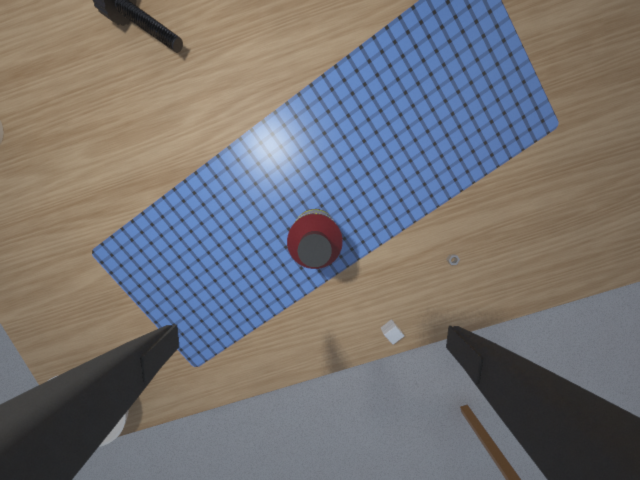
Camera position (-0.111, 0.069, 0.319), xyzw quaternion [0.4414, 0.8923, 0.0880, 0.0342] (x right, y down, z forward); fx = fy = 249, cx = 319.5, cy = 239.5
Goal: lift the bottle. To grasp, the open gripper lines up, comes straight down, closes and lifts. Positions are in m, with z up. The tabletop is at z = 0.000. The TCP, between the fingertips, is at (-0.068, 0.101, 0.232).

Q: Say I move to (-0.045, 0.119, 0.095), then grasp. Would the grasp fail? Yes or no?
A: Yes
